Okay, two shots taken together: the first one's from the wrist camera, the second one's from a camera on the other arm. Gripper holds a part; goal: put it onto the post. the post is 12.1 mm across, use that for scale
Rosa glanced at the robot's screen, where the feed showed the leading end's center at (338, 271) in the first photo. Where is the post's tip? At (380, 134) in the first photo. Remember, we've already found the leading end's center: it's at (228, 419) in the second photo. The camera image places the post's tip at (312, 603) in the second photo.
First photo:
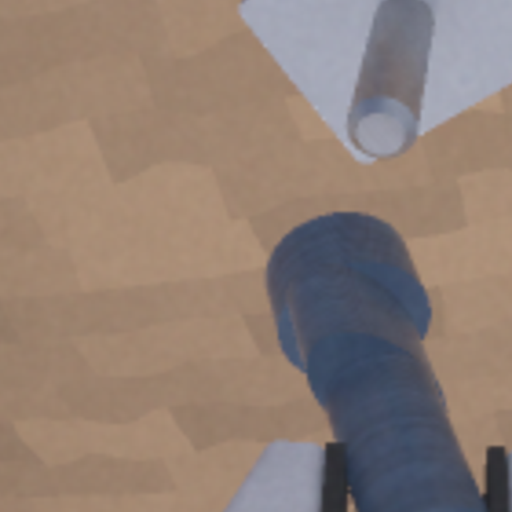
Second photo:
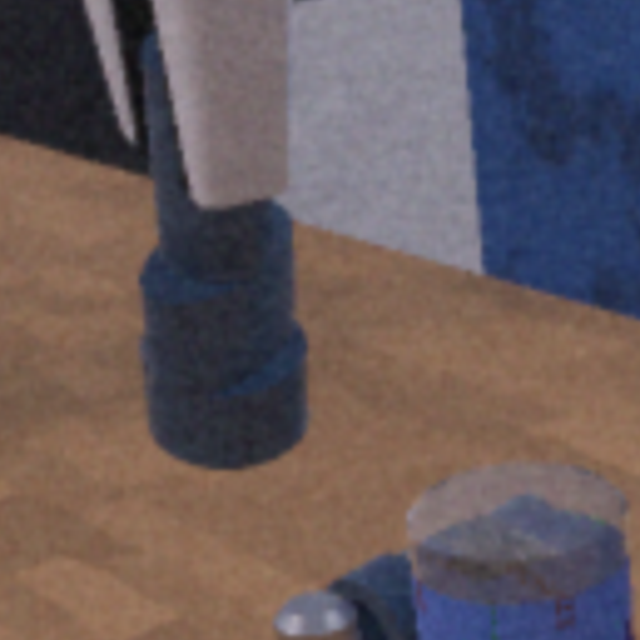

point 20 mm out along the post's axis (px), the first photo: (367, 201)
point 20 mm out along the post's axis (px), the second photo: (294, 474)
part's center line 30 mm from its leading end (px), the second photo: (216, 230)
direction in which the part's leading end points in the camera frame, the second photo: [-0.06, 0.68, 0.73]
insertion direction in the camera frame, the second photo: [0.07, 0.86, 0.51]
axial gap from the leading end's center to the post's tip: 28.7 mm
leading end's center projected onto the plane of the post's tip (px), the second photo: (257, 607)
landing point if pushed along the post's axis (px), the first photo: (359, 169)
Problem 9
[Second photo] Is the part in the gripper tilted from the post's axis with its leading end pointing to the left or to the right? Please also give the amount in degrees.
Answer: left, 4°
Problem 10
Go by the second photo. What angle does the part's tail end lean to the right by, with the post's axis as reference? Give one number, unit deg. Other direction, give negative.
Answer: 4
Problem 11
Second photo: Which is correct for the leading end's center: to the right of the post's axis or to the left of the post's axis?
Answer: left
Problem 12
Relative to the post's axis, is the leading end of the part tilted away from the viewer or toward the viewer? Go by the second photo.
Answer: away
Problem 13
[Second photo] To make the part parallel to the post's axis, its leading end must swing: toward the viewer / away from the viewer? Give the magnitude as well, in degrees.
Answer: toward, 18°
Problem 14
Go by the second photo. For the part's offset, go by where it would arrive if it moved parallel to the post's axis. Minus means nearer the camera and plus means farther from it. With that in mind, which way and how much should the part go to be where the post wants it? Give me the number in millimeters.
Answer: -1.4 mm
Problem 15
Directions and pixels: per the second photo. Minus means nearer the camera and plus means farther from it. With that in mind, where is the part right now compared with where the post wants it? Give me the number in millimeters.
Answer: +1.4 mm
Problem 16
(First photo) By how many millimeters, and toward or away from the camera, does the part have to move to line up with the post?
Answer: 7.7 mm toward the camera.
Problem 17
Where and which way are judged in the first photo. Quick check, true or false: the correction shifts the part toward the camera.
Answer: True
